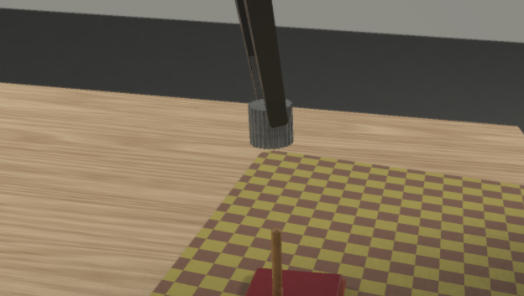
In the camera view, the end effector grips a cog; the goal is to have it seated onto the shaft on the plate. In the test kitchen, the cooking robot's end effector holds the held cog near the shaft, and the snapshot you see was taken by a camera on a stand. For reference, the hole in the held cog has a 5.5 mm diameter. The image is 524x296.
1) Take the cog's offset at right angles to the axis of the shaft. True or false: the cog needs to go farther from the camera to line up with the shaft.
False
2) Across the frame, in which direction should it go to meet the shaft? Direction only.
right
